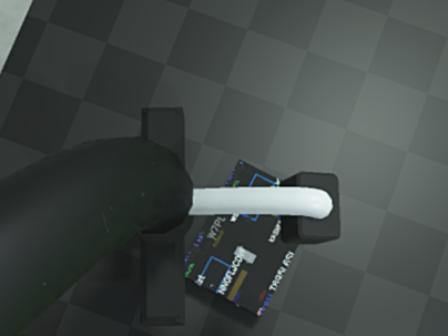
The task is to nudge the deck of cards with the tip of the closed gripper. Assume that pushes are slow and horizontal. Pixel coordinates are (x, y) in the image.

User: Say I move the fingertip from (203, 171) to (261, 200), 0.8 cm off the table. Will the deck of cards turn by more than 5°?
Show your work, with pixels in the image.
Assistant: In the image, it goes mostly right.
The center of mass is at (249, 238).
The push's line passes above the center of mass.
Pushing right, above the center of mass, turns it clockwise.
Answer: Yes
